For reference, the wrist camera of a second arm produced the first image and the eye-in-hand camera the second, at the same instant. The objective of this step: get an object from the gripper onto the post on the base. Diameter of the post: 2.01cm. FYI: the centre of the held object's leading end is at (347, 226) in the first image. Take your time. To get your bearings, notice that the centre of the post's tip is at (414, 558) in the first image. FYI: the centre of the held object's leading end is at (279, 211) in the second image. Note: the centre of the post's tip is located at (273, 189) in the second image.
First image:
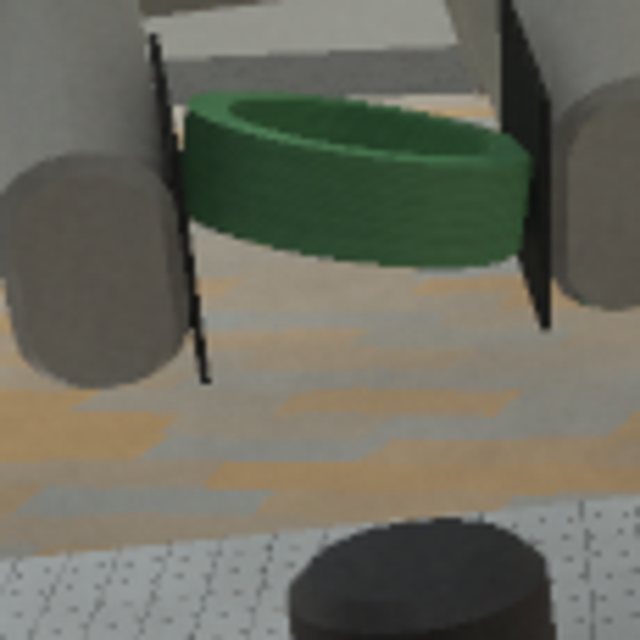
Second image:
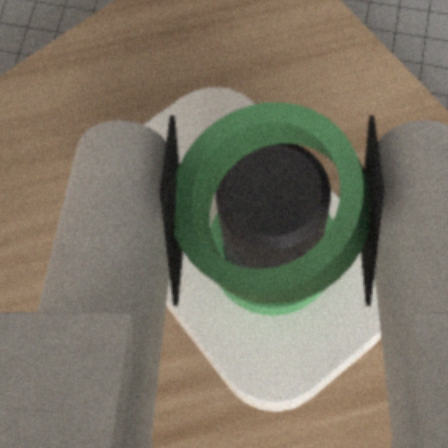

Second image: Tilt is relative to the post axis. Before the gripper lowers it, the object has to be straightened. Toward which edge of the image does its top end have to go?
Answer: Right
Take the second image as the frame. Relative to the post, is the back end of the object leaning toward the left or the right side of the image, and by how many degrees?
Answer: Toward the left side, 15 degrees
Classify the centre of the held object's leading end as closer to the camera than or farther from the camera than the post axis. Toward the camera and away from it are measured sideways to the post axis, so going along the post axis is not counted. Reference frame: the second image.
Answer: closer
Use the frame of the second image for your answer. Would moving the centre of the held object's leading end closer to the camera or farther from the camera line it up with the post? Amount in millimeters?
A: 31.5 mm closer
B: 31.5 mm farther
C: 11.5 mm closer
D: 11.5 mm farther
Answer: D
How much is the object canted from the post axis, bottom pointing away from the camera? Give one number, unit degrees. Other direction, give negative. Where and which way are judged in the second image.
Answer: 0
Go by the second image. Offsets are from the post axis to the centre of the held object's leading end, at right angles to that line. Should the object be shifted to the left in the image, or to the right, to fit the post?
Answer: It should be shifted to the left.
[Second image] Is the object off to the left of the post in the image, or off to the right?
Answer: It's off to the right.
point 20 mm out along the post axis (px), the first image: (382, 306)
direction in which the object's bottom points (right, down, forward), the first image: [-0.16, 0.96, 0.24]
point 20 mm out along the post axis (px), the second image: (273, 145)
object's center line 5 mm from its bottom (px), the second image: (269, 200)
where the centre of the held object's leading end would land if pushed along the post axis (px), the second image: (278, 255)
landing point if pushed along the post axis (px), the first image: (384, 510)
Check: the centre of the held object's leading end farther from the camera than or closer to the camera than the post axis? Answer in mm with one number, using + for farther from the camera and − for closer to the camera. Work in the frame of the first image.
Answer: +11.4
